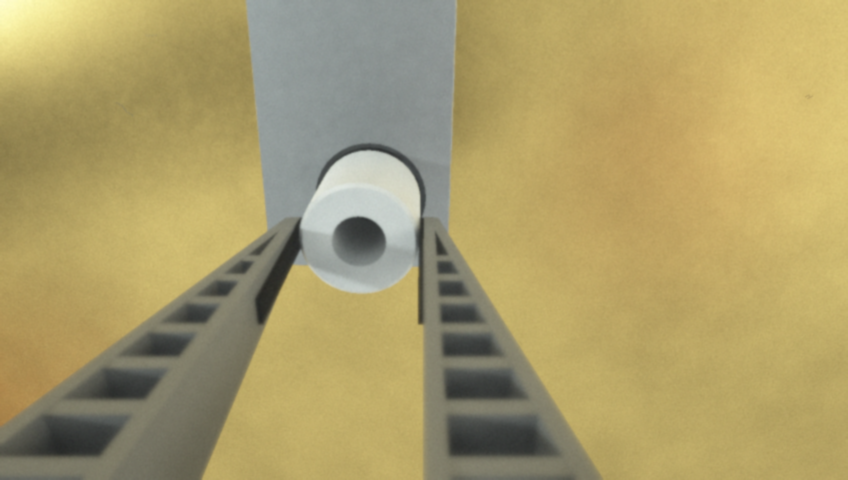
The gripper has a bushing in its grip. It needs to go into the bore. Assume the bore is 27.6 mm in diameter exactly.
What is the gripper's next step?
It's lined up and straight, so guide it straight in.
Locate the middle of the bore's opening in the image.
(370, 197)
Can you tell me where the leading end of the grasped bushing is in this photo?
(370, 199)
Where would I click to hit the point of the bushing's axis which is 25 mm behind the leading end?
(361, 233)
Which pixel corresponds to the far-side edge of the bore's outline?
(359, 241)
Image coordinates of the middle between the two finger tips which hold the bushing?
(362, 227)
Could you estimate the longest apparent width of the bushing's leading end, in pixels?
100 px
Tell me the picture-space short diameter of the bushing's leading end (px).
93 px
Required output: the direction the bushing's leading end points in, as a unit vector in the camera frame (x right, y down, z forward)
[0.00, -0.39, 0.92]
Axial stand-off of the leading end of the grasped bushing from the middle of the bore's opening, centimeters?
0.17 cm
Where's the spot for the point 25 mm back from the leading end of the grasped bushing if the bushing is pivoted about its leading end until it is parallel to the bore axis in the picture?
(361, 233)
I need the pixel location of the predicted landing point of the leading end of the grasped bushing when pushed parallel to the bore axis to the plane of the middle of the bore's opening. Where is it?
(370, 197)
